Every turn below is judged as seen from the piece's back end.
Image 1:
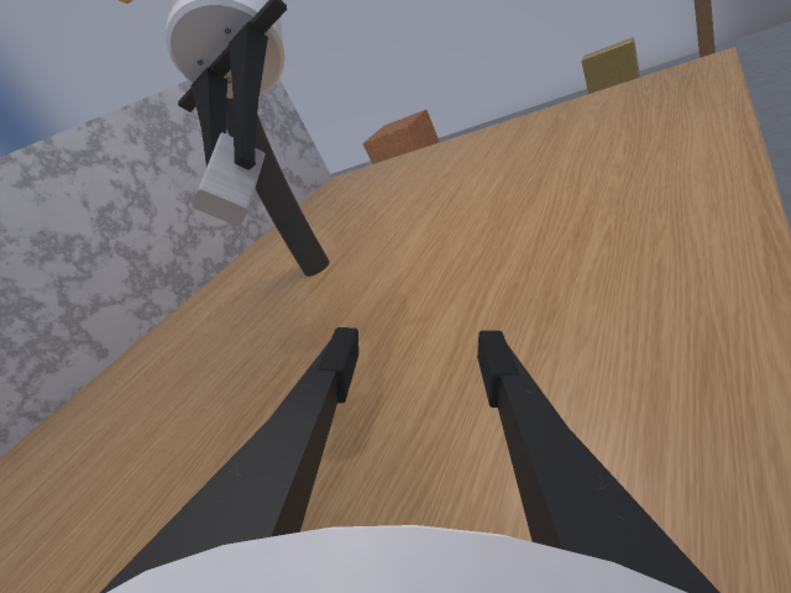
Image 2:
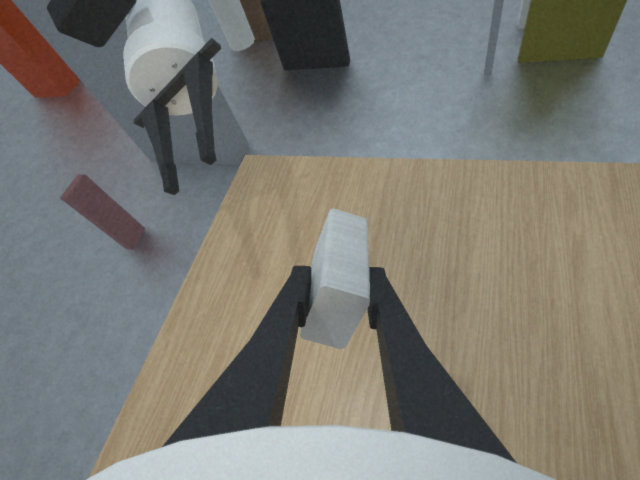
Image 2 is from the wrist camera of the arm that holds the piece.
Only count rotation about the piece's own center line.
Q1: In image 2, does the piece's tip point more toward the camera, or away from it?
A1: away
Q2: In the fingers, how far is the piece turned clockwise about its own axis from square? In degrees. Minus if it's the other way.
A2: 18
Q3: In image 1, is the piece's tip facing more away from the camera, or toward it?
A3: toward
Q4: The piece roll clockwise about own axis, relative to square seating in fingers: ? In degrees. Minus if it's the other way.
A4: 18
